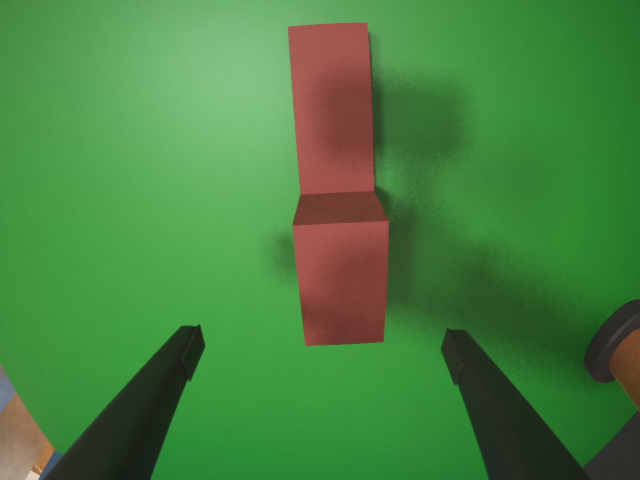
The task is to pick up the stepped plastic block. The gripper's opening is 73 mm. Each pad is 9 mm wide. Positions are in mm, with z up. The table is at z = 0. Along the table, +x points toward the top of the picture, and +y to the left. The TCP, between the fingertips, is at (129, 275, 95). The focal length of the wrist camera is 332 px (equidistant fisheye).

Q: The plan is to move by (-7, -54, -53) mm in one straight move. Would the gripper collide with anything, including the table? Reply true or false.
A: true

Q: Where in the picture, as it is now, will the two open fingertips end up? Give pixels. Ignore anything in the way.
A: (363, 273) and (509, 272)

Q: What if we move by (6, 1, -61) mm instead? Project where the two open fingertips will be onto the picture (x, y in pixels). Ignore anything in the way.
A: (242, 236) and (404, 238)

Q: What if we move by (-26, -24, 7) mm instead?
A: (282, 411) and (492, 401)

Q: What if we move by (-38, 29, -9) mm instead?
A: (164, 384) and (343, 398)

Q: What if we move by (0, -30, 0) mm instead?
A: (302, 340) and (525, 331)
